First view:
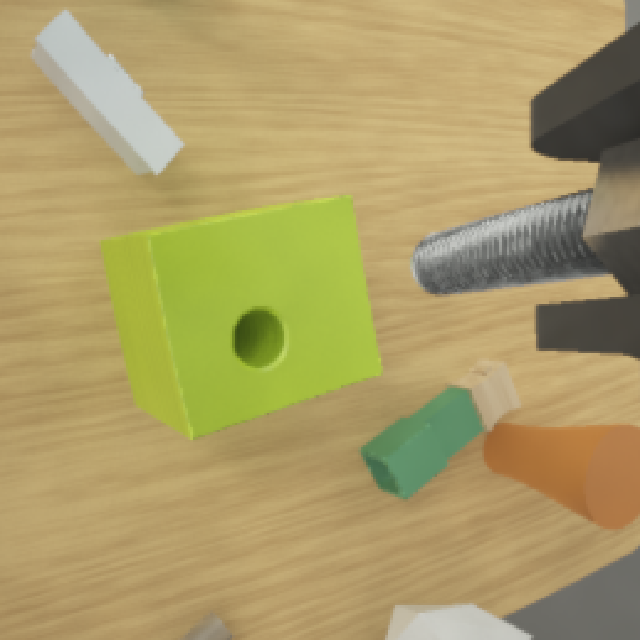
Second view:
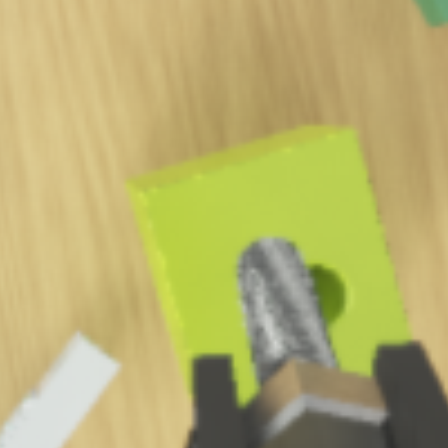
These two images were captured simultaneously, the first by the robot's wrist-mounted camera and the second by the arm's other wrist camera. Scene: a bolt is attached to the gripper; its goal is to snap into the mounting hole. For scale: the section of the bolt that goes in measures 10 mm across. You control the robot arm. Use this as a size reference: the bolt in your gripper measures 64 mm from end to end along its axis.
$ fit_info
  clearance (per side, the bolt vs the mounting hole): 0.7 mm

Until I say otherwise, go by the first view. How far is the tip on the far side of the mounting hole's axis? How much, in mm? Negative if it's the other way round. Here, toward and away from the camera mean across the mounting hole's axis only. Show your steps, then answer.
The first view: tip at (438, 264), mounting hole at (260, 339)
The second view: tip at (269, 268), mounting hole at (316, 297)
Let g be the gap along the axis, d the offset away from the first view's camera, and s the offset downward in the first view
s ≈ -15.8 mm
In the first view it looks 24.9 mm out along the axis: 0.41 g + 0.91 d + 0.11 s = 24.9
In the second view it looks -7.8 mm out along the axis: 0.23 g - 0.51 d + 0.83 s = -7.8
Solving: g = 44.0 mm, d = 9.4 mm
So: 9.4

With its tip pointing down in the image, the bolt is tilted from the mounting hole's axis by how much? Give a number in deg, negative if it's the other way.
4

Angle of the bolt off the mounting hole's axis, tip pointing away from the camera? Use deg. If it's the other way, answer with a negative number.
13

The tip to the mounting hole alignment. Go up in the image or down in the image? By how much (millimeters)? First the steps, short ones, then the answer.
Tip at (438, 264), mounting hole at (260, 339)
Gap along the axis ≈ 43.9 mm
Pushed straight in, it lands at (310, 263)
Its miss has a component of 80.8 px up in the image
Scale that way ≈ 5.12 px/mm
Offset = 80.8 / 5.12 = 15.8 mm
So: Down, 15.8 mm
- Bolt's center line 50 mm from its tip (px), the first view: (631, 225)
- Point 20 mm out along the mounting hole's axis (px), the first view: (306, 348)
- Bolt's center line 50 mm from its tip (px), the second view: (308, 417)
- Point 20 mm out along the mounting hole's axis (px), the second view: (340, 313)
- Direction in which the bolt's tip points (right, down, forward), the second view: [-0.01, -0.24, 0.97]
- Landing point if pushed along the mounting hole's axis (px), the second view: (227, 240)

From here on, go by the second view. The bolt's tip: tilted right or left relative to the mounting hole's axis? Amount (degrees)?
Right, 4°

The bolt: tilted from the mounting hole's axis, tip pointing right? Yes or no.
Yes

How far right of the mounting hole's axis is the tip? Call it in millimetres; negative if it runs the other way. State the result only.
-15.5

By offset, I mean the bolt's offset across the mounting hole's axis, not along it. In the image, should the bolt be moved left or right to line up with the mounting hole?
Right
